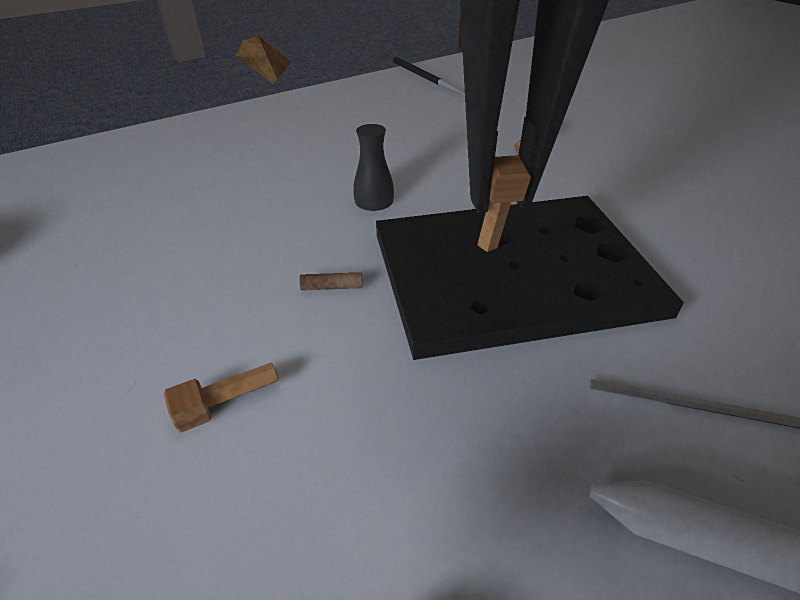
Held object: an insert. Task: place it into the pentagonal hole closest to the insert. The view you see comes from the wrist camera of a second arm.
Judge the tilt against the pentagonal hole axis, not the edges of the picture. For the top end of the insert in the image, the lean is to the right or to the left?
right
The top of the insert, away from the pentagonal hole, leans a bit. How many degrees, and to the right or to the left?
5.7° to the right
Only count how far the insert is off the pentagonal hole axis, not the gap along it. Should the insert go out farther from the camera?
No
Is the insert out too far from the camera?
Yes
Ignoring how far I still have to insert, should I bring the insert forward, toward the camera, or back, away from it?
I should bring it forward.
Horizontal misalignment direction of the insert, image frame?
left
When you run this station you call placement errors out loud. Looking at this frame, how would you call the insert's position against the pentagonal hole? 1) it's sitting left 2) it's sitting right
1
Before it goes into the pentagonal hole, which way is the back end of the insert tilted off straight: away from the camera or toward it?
The back end is tilted 8.8° toward the camera.
